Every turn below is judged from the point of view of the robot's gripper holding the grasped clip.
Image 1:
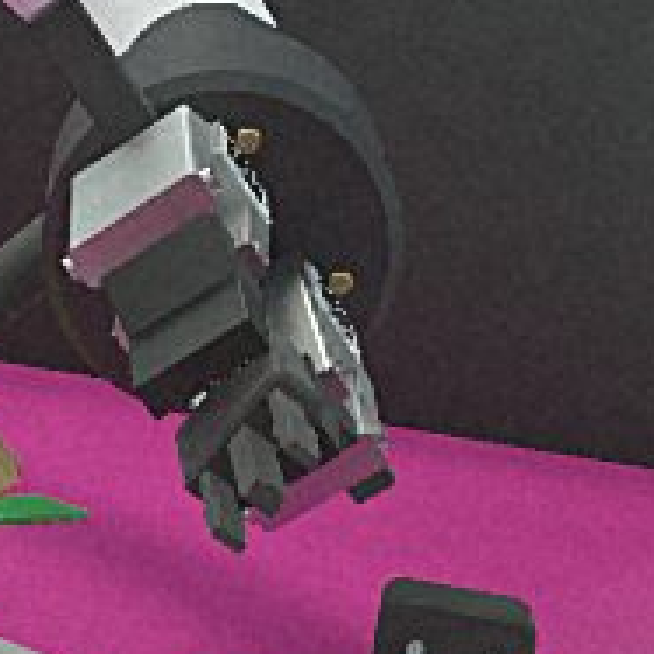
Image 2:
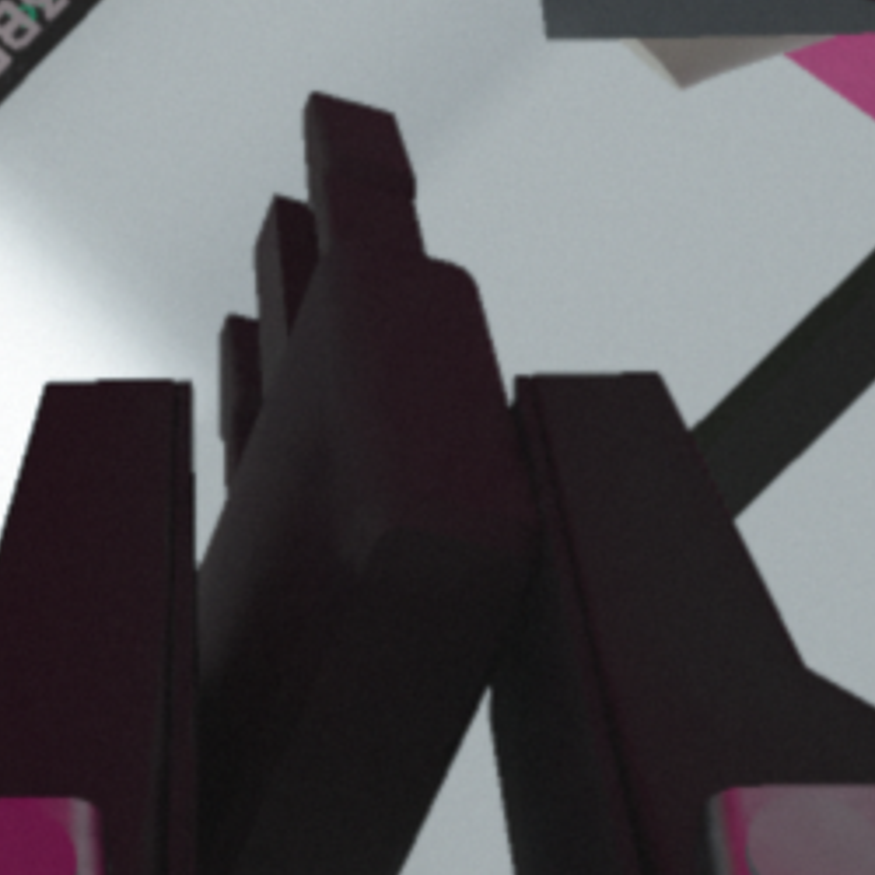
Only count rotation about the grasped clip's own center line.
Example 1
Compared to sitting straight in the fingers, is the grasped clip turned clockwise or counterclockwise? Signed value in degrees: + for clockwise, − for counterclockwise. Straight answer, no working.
18
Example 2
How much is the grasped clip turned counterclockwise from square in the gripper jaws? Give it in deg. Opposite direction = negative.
-18
